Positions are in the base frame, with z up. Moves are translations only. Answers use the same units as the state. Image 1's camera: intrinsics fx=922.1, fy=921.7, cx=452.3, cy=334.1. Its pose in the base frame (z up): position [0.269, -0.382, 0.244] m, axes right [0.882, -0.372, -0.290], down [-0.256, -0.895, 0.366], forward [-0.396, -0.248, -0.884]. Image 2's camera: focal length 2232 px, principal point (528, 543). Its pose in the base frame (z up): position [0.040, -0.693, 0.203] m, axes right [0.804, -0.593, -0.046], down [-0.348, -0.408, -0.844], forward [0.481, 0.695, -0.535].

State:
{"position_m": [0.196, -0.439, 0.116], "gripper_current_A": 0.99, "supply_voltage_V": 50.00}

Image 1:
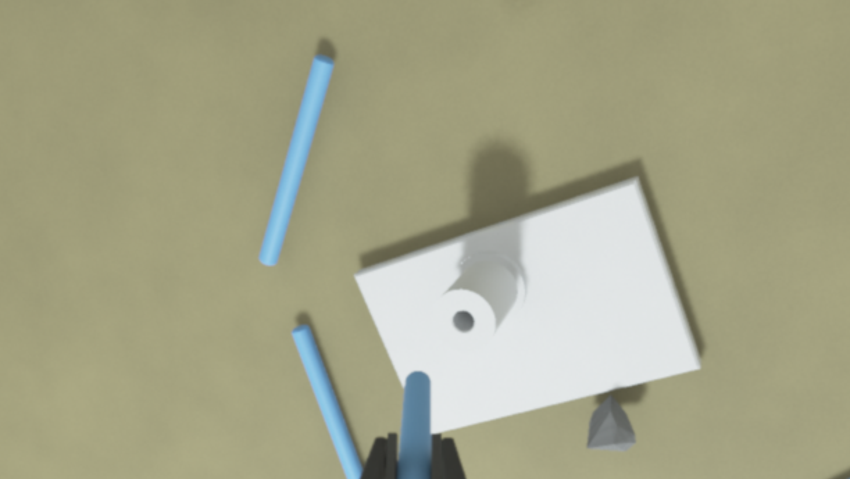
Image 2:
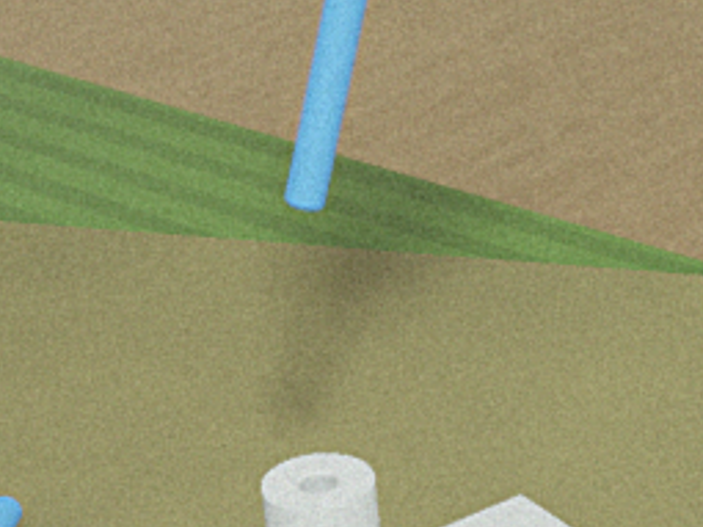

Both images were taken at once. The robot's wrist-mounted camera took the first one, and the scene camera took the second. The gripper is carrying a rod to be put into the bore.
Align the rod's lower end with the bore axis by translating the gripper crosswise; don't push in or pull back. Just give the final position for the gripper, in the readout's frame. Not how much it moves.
[0.193, -0.441, 0.116]
